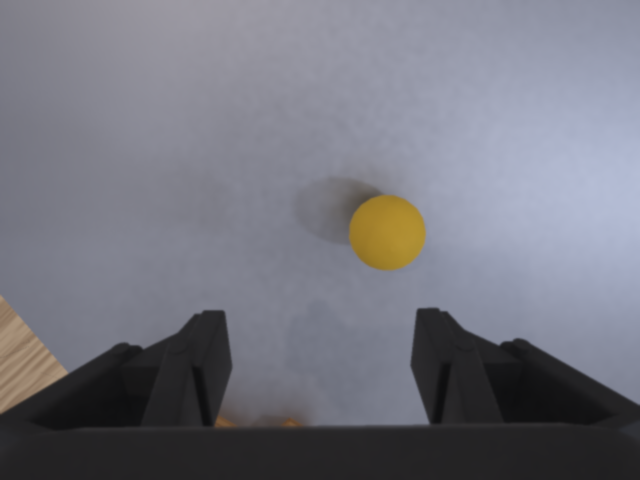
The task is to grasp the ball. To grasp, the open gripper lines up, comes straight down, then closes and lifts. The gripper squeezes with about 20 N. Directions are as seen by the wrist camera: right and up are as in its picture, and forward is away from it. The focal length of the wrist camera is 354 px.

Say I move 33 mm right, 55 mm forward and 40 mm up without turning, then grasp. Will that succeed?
Yes.

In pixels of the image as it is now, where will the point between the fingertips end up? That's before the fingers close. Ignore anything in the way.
(389, 224)

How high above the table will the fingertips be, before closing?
12 mm

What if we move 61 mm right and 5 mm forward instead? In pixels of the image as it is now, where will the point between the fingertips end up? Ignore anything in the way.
(499, 334)

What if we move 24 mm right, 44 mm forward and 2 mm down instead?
(373, 315)
